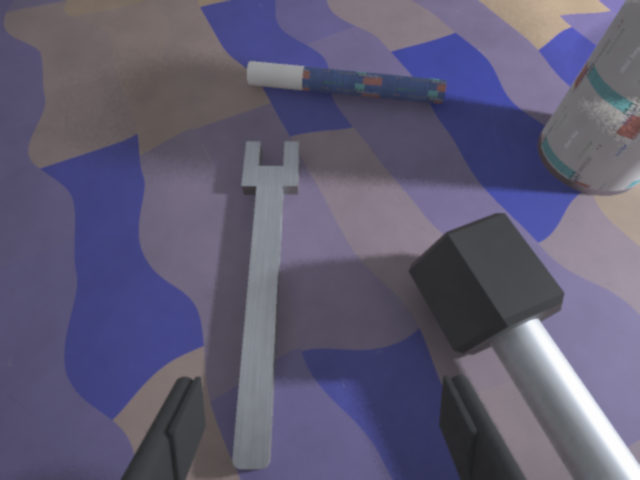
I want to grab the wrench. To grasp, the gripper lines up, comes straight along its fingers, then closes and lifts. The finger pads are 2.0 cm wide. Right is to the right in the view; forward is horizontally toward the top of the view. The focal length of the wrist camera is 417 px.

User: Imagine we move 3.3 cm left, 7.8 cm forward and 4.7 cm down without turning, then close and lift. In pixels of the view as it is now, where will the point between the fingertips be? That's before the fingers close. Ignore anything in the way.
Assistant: (259, 258)

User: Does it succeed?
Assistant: Yes

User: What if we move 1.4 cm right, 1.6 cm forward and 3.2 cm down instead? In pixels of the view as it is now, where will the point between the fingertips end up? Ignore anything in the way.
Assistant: (355, 371)

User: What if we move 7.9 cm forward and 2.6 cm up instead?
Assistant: (321, 170)
